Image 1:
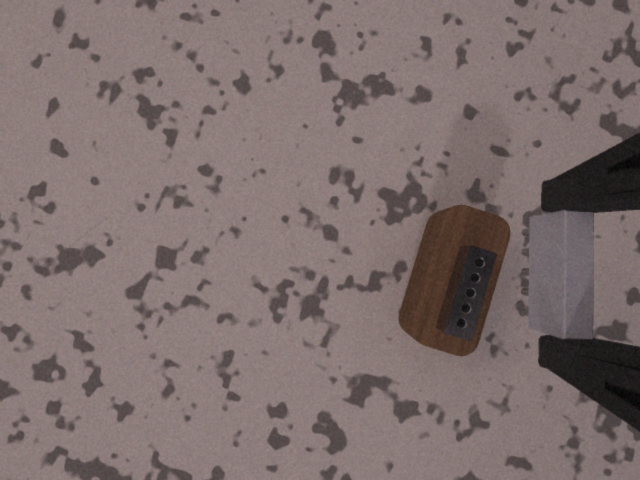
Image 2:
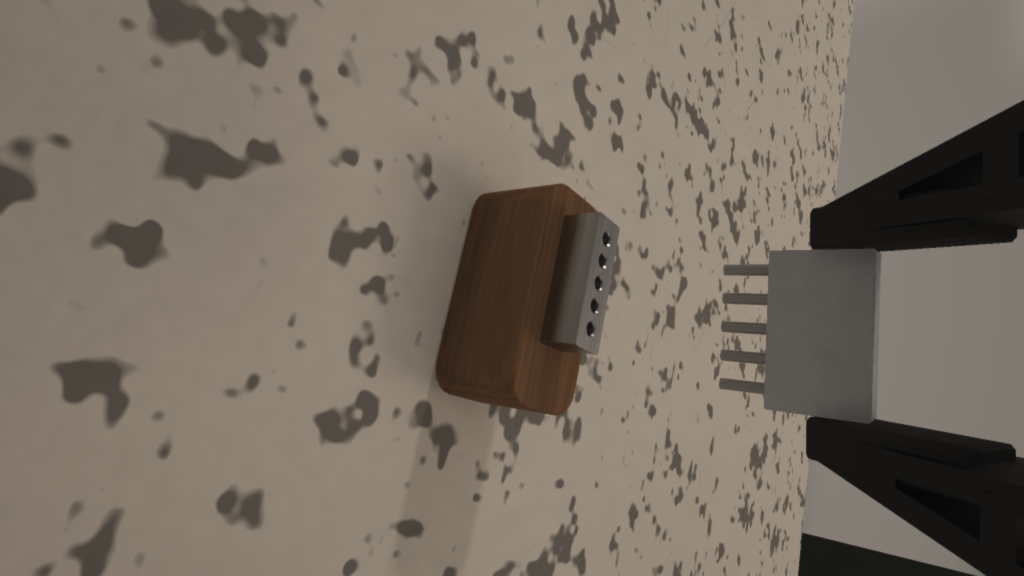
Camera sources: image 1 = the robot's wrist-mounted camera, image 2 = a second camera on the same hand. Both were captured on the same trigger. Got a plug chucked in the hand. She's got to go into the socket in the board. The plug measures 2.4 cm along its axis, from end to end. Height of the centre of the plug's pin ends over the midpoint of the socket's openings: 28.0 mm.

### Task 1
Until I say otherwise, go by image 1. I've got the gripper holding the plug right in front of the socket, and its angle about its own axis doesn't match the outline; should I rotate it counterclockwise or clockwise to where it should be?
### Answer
Rotate it 15° clockwise.
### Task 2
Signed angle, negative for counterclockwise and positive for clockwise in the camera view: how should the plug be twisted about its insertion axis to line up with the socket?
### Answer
15°
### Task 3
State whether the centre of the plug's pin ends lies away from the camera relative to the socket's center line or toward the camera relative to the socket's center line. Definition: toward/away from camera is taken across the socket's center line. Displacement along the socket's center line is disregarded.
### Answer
Away
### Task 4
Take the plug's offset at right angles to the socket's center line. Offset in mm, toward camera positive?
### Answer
-2.6 mm
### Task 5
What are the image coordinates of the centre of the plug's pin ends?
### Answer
x=524, y=271
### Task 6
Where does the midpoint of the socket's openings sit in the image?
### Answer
x=470, y=292
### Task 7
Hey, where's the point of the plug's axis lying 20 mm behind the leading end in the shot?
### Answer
x=569, y=274
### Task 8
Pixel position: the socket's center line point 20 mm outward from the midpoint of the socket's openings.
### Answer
x=497, y=299
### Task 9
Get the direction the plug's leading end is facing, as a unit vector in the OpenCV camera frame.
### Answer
[-0.01, 0.05, 1.00]
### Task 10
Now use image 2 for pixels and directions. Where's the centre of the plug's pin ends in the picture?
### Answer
x=723, y=326
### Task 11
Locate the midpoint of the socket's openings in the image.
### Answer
x=598, y=283
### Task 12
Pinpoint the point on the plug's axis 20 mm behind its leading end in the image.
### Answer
x=850, y=334
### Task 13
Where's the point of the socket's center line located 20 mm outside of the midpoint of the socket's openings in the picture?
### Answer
x=688, y=283
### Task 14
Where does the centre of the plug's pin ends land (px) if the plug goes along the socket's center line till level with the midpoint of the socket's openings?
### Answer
x=588, y=320
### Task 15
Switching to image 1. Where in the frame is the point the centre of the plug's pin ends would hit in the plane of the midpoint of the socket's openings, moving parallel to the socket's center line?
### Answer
x=482, y=268
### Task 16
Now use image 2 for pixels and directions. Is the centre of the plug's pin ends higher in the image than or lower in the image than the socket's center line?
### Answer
Lower
